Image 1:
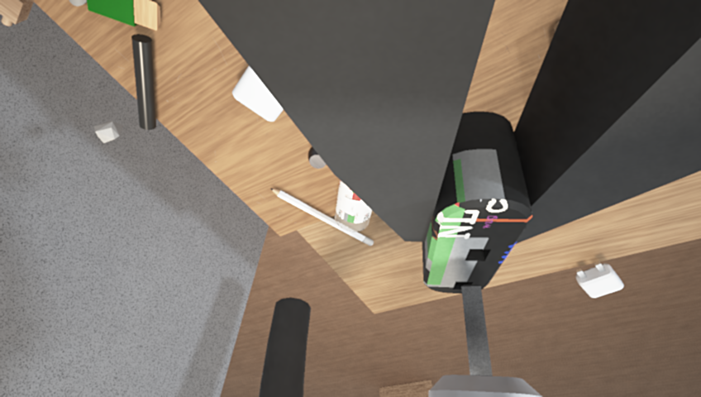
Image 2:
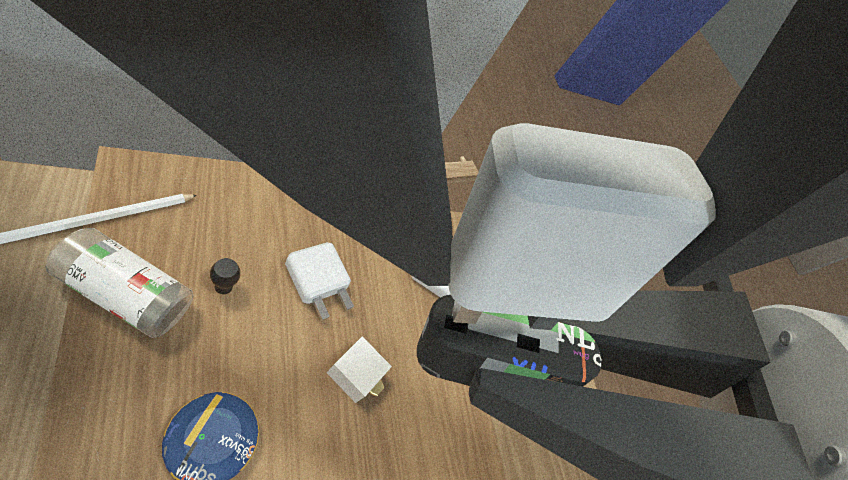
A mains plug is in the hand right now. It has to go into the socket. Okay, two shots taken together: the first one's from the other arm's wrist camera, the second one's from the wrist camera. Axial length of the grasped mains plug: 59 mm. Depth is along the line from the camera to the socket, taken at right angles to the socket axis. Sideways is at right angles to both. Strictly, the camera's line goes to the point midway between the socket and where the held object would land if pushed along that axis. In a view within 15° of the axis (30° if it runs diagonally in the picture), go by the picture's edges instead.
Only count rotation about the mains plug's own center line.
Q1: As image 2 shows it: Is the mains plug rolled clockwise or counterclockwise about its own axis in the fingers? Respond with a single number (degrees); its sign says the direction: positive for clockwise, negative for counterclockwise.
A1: -4.8

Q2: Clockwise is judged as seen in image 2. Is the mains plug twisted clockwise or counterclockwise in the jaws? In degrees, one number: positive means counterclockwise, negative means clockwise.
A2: 4.8

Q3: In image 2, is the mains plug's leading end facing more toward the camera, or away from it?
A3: away
